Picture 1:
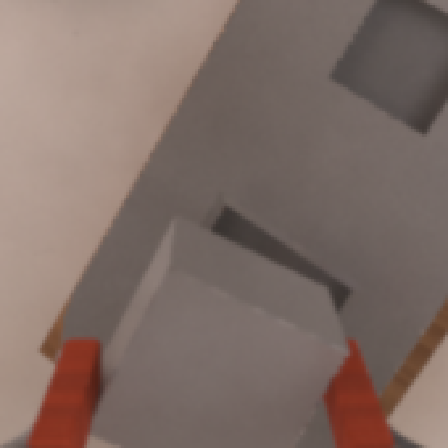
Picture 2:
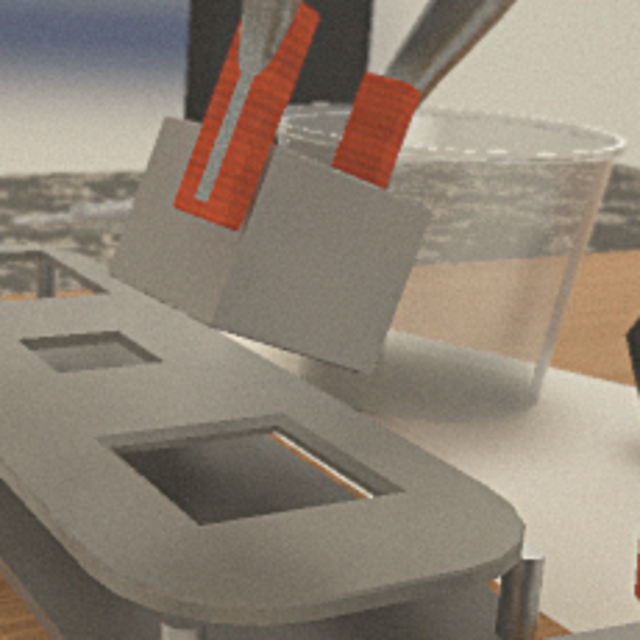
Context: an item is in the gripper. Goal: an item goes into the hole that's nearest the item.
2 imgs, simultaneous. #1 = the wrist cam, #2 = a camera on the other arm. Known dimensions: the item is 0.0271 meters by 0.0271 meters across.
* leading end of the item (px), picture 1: (213, 321)
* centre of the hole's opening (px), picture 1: (247, 309)
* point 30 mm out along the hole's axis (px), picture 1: (194, 356)
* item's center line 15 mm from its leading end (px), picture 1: (214, 364)
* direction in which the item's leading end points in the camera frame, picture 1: [0.00, -0.23, 0.97]
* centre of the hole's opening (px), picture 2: (244, 463)
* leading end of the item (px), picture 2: (235, 324)
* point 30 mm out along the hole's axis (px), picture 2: (259, 249)
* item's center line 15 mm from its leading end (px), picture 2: (274, 219)
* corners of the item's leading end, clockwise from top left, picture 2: (106, 274), (256, 322), (370, 377), (209, 327)
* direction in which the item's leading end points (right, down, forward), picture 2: [-0.35, 0.94, 0.04]
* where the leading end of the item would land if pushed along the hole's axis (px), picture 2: (226, 459)
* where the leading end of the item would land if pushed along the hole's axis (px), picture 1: (245, 295)
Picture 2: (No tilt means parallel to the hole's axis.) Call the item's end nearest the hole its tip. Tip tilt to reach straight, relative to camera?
12° away from the camera.
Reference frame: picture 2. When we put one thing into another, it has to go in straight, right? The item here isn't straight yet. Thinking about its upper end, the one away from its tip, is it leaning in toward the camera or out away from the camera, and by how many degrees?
Out away from the camera, 12 degrees.
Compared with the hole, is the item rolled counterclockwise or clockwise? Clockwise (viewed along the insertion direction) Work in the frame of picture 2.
counterclockwise
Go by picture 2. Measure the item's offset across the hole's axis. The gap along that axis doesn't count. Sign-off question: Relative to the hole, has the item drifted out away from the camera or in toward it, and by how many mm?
Out away from the camera, 0.9 mm
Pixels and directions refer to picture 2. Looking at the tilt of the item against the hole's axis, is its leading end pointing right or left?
left
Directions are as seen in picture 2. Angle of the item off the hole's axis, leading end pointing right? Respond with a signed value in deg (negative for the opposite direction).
-17
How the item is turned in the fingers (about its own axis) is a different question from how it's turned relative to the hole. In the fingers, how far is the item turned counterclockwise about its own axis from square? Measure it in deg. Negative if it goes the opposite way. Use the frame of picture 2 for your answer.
-27
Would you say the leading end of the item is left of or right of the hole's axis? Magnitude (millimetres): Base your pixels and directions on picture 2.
2.4 mm left
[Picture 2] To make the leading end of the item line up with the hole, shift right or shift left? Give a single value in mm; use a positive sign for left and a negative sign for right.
-2.4
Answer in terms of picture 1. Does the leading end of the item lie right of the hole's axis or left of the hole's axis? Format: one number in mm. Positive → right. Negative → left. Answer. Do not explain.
-0.4
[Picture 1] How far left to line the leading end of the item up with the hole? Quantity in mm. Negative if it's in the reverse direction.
-0.4
